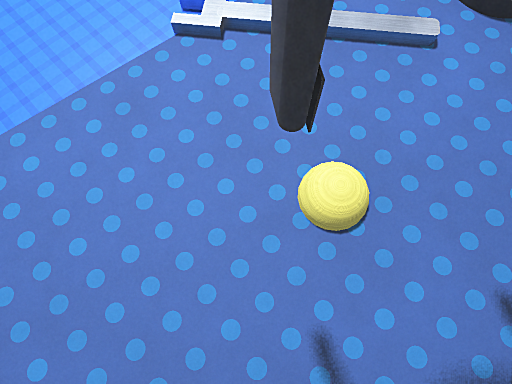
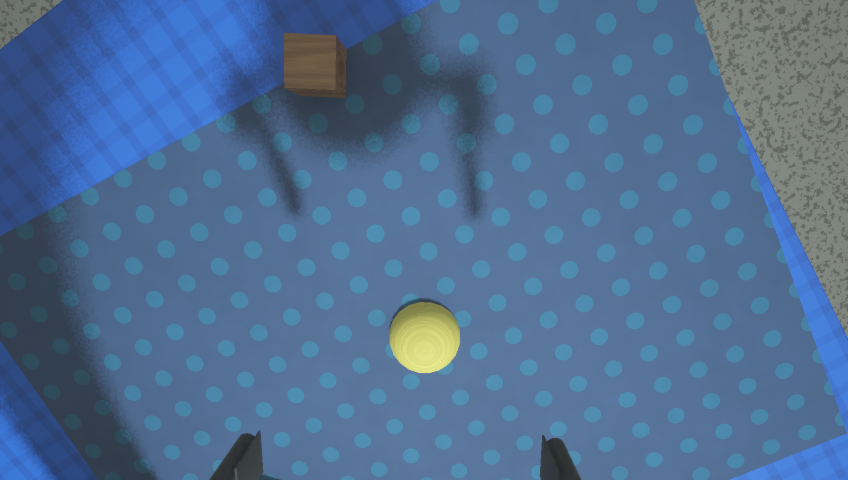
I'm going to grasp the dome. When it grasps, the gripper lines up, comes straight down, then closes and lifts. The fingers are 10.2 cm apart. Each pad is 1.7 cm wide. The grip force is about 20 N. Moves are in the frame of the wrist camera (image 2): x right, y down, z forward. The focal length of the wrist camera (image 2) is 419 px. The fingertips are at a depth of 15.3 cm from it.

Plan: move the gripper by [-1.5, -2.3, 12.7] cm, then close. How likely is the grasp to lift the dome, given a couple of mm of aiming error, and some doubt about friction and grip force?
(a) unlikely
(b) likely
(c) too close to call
a
